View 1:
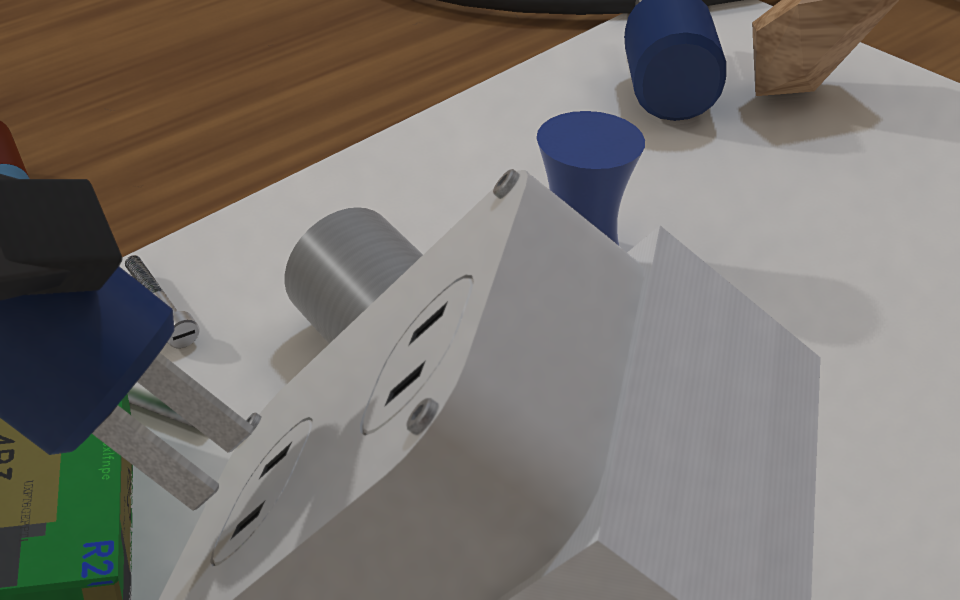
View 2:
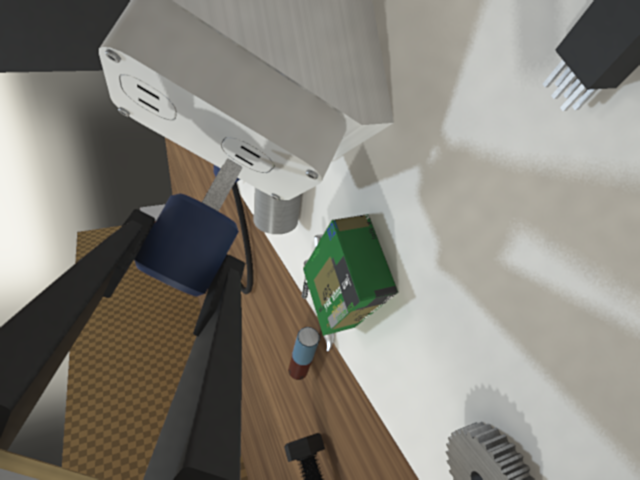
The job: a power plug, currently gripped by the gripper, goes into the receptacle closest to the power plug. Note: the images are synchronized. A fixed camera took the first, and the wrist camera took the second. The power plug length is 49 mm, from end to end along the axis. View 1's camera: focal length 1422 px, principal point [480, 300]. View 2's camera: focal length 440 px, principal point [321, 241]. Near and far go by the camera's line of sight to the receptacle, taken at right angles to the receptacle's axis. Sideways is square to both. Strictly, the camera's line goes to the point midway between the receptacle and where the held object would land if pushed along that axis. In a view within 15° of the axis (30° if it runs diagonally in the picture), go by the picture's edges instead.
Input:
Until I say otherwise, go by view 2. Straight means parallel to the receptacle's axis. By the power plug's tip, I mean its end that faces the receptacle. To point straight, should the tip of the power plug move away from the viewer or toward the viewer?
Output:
away
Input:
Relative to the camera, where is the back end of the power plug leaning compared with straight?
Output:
Away from the camera
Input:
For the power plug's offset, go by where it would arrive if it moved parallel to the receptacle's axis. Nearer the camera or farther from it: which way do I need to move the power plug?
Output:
Farther from it.
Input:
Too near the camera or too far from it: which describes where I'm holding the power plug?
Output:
Too near the camera.
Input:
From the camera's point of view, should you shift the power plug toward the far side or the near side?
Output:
The far side
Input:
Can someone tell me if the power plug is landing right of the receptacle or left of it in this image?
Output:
It's landing left of it.
